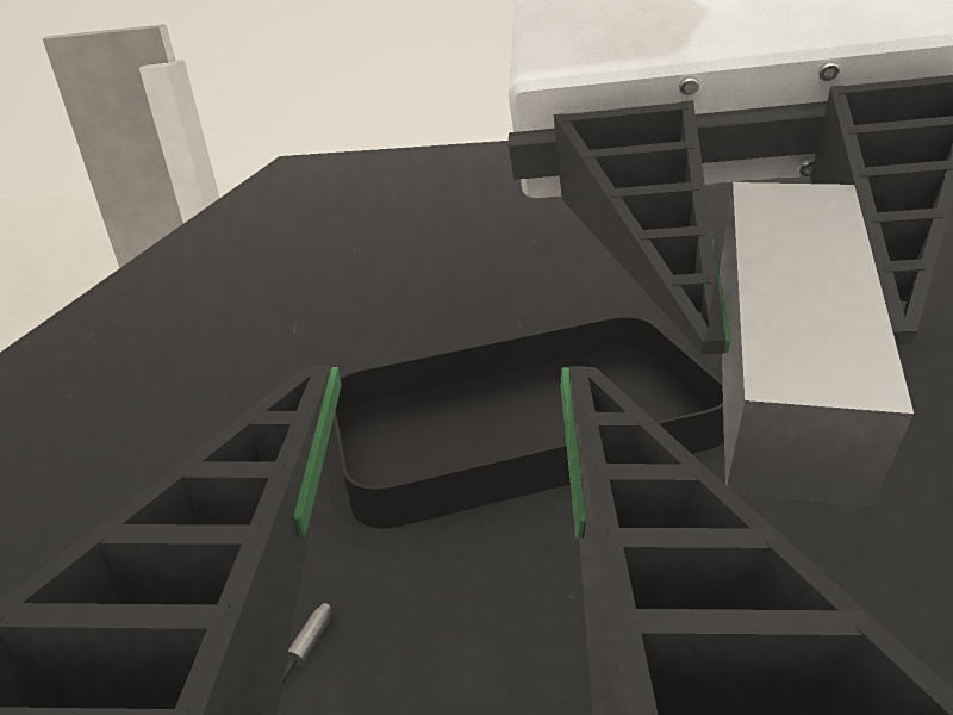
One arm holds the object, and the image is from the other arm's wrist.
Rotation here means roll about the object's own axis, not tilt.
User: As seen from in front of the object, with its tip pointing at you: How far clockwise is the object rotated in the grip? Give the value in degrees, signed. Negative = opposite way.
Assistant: +3.0
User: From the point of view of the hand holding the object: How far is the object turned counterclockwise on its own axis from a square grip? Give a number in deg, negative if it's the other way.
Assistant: +3.0
